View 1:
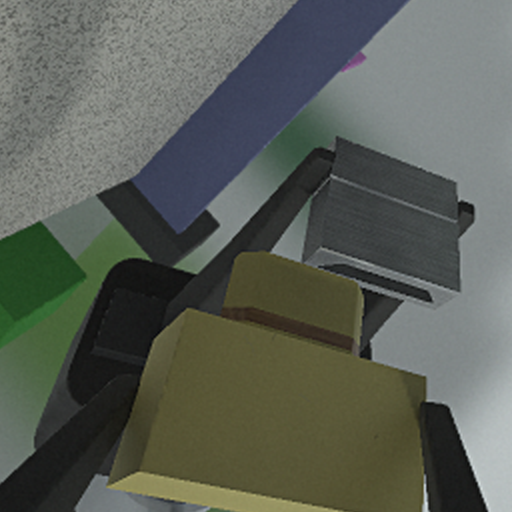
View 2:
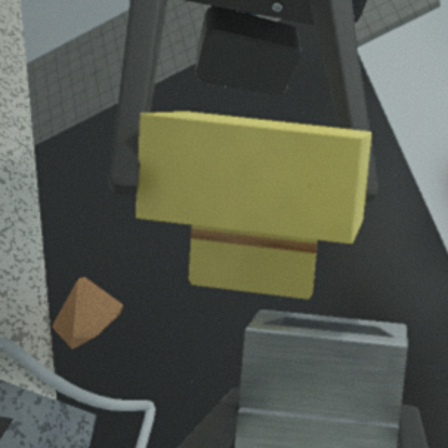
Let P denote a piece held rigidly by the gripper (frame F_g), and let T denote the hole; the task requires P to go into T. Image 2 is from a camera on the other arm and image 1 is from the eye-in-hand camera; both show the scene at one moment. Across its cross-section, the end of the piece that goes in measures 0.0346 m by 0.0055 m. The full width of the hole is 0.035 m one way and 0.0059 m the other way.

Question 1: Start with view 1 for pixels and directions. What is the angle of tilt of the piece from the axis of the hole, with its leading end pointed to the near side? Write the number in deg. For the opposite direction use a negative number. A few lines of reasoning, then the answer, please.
If it were straight, the piece would be seen about 64° from end-on
It's seen about 67° from end-on
Its rear end leans 67 - 64 = 3° to the far side, so its leading end points to the near side
=> 3

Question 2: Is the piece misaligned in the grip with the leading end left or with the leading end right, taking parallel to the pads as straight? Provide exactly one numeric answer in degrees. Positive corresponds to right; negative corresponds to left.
1

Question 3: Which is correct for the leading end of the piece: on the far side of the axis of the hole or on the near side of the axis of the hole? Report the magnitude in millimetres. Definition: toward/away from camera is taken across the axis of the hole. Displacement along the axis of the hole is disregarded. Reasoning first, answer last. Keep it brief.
View 1: leading end at (307, 270), hole at (381, 281)
View 2: leading end at (253, 287), hole at (329, 326)
Let g be the gap along the axis, d the offset away from view 1's camera, and s the offset to the right in view 1
s ≈ -18.8 mm
In view 1 it looks -1.4 mm out along the axis: 0.9 g + 0.44 d + 0.03 s = -1.4
In view 2 it looks 8.7 mm out along the axis: 0.91 g - 0.39 d + 0.13 s = 8.7
Solving: g = 6.1 mm, d = -14.4 mm
=> Near side, 14.4 mm

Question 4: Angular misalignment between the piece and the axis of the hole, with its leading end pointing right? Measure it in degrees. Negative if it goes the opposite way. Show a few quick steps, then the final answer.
Leading end at (307, 270)
30 mm back along its center line: (283, 410)
If it were straight, that would be at (286, 409)
The difference has a component of 3.0 px left
At about 4.87 px/mm, that's 3.0 / 4.87 = 0.6 mm
Its rear end leans asin(0.6 / 30) = 1° that way, so its leading end points right
=> 1

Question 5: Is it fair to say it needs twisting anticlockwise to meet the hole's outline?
Yes

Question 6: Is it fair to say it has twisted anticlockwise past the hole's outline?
No
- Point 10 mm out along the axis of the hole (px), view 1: (379, 319)
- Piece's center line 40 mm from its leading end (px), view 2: (263, 146)
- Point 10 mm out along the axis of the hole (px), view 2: (333, 289)
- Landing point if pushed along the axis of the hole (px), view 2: (251, 309)
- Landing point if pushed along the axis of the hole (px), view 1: (311, 247)

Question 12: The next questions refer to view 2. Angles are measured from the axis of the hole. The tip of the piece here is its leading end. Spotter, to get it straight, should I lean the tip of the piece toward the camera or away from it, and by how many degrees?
Toward the camera, 3°

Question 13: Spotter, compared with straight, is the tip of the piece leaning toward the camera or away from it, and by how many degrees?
Away from the camera, 3°
